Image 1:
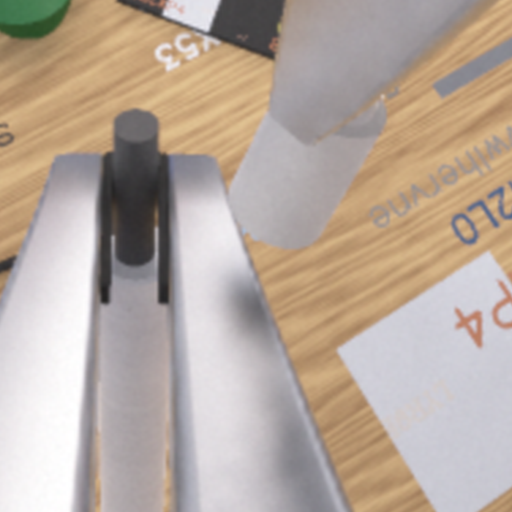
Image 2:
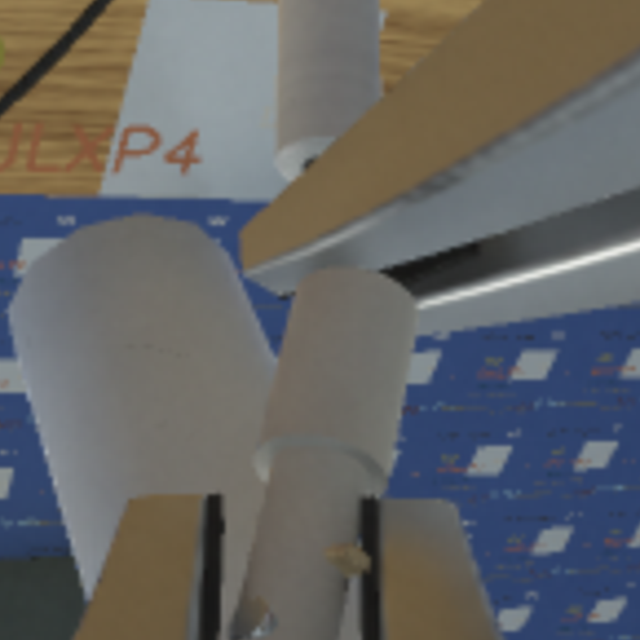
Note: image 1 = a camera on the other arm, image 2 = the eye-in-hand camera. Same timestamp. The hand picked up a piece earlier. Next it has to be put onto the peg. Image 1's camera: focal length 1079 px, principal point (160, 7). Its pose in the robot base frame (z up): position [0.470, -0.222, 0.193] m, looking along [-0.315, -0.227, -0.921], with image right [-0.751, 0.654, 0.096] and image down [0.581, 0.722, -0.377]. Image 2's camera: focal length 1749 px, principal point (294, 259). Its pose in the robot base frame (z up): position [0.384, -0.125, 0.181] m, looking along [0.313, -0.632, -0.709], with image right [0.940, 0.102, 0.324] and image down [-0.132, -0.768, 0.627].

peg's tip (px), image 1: (136, 125)
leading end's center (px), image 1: (275, 210)
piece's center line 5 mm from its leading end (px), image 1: (291, 179)
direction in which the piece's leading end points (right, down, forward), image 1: [-0.29, 0.76, 0.58]
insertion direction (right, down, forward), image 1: [-0.02, 0.78, 0.63]
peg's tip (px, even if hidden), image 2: (328, 378)
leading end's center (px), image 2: (357, 304)
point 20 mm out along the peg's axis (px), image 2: (327, 576)
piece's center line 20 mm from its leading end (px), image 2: (314, 500)
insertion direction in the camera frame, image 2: [0.01, -0.89, 0.45]
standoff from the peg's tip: 1.8 mm
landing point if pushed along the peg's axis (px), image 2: (356, 285)
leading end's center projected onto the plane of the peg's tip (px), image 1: (273, 220)
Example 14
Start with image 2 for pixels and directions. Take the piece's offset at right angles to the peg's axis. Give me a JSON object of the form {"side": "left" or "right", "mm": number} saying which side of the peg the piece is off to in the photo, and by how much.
{"side": "right", "mm": 2.7}
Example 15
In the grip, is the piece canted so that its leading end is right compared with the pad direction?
yes
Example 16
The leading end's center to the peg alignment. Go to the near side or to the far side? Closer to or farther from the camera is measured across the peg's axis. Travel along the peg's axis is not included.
far side
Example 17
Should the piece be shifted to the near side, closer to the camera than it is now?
No
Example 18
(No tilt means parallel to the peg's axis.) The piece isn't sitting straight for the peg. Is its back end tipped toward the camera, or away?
Toward
